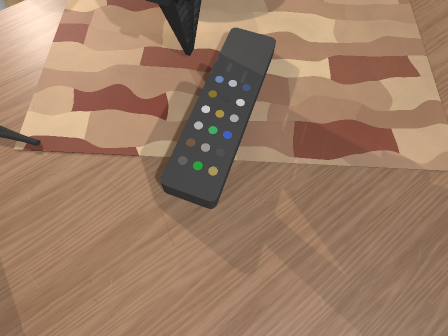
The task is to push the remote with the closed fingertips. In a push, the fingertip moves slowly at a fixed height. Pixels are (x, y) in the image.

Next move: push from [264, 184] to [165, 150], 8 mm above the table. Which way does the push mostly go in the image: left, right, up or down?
left

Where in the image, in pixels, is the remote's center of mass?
[224, 107]

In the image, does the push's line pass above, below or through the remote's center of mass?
Below it

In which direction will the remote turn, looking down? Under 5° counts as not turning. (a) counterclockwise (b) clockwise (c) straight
b
